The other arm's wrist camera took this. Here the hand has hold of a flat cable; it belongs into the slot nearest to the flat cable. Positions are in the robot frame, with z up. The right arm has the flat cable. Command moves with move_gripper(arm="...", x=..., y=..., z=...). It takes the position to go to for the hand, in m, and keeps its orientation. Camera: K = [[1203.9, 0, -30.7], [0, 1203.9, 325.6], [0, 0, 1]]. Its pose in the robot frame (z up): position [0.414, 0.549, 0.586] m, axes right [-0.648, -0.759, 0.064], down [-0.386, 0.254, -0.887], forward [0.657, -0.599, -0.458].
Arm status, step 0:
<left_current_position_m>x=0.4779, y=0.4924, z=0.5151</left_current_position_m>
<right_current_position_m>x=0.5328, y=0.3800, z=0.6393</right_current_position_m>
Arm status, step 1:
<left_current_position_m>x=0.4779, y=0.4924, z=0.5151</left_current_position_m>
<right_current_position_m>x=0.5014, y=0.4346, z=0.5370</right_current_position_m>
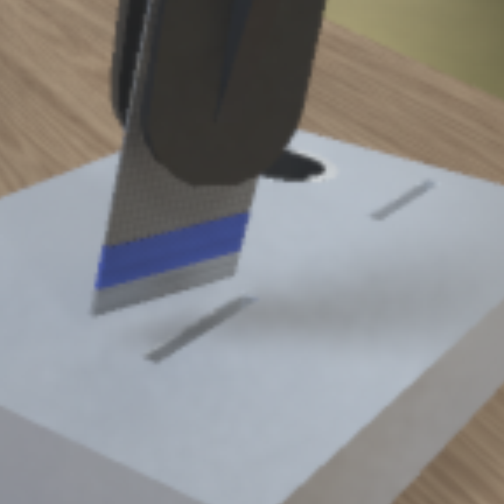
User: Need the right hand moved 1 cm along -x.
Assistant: move_gripper(arm="right", x=0.4914, y=0.4346, z=0.5370)

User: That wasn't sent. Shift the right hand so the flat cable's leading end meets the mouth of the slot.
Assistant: move_gripper(arm="right", x=0.4972, y=0.4309, z=0.5332)
